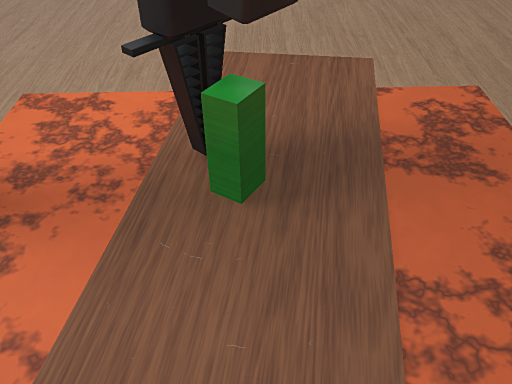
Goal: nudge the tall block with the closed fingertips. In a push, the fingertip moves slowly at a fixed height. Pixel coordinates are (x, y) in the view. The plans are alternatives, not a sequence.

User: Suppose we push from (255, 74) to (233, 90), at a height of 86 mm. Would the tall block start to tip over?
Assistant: Yes.

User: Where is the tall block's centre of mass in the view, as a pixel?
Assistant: (236, 140)

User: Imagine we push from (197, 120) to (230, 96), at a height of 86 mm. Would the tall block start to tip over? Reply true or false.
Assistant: true
